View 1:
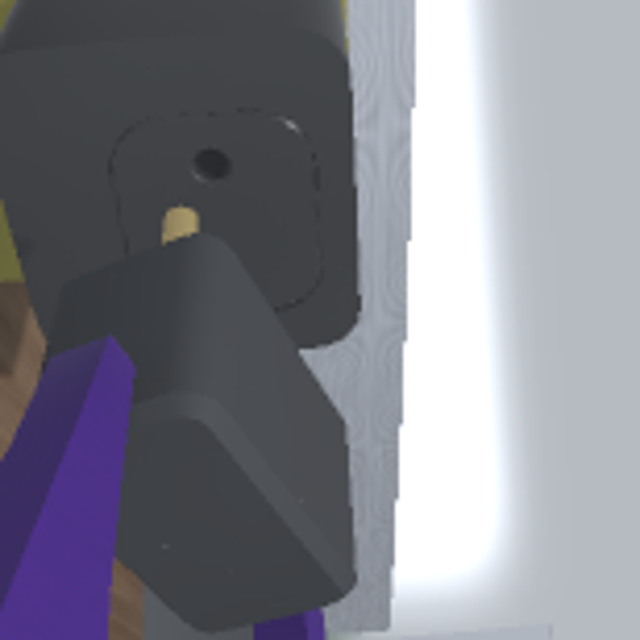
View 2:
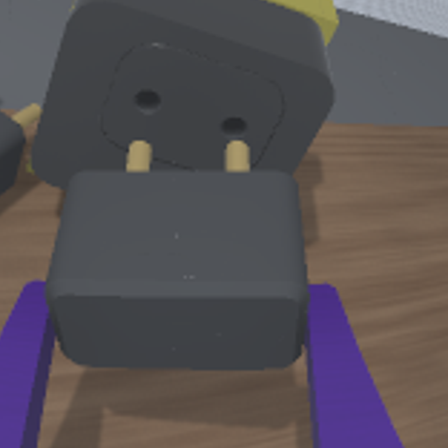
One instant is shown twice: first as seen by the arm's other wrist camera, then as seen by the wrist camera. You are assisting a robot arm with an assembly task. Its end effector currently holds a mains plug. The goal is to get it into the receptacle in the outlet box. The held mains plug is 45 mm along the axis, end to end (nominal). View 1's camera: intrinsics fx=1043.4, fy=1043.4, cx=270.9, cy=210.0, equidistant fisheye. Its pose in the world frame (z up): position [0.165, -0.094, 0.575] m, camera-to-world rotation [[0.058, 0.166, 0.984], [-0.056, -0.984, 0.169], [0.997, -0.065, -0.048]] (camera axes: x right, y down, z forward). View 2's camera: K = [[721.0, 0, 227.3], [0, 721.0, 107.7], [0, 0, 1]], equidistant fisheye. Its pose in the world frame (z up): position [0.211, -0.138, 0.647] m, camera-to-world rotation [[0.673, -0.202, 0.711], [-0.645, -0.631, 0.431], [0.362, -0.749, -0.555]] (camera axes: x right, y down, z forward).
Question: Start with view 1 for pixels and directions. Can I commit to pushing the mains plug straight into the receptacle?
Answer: No. Roll the mains plug 21° clockwise, as seen from its back end. Then push it straight in.
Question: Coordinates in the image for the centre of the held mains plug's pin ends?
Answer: (215,268)
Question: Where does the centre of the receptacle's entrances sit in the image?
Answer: (218,221)
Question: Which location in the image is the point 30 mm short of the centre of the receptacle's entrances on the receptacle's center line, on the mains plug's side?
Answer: (209,370)
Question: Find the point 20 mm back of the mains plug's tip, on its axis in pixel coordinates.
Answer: (208,373)
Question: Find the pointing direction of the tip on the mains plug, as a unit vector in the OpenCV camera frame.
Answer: [0.00, -0.60, 0.80]
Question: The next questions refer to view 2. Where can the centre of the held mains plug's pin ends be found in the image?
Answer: (188,147)
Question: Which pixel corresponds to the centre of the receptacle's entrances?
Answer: (191,115)
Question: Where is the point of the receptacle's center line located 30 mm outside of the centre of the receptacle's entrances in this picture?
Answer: (184,218)
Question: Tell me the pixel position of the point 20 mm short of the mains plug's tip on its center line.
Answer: (184,220)
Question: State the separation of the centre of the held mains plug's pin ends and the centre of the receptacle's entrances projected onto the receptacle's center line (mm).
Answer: 10.6
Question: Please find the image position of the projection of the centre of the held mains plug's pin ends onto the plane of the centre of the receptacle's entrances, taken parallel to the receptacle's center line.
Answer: (191,115)
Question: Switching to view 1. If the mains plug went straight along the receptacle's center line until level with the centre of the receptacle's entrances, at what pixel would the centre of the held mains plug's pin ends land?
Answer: (218,220)
